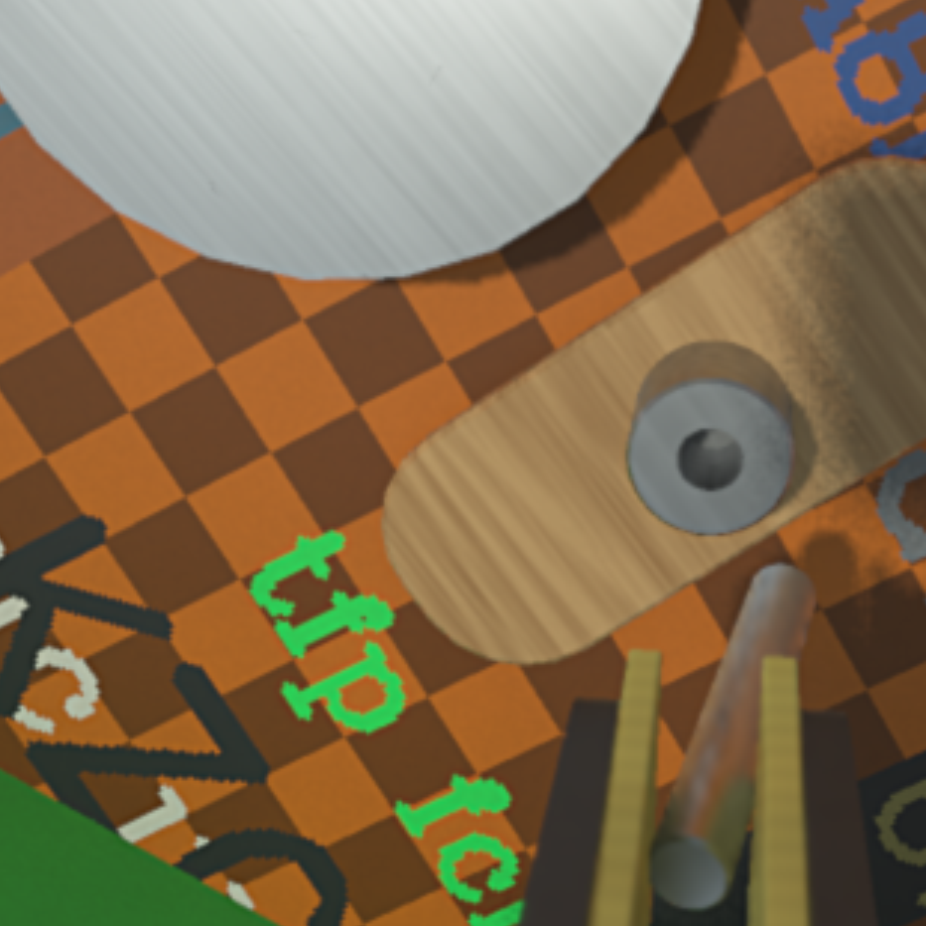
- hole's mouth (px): [710, 459]
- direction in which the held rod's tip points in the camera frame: [0.20, -0.31, 0.93]
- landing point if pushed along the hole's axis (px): [781, 540]

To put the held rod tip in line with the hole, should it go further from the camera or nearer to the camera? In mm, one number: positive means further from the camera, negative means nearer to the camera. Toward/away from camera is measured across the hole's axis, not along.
-7.3

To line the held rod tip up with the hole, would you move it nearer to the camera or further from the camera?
nearer
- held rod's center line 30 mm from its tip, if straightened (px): [793, 811]
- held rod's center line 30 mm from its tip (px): [702, 831]
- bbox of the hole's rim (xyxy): [676, 428, 743, 490]
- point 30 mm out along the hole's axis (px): [698, 624]

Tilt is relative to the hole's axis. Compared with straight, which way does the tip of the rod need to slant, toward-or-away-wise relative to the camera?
Away from the camera

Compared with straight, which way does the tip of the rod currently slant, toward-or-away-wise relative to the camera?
Toward the camera

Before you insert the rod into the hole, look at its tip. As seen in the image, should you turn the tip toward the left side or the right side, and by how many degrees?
The left side, 10.7 degrees

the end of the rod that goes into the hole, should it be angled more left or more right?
left
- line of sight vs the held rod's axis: 30.8°
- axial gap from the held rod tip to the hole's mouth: 10.1 mm
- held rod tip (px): [784, 592]
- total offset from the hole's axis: 9.5 mm
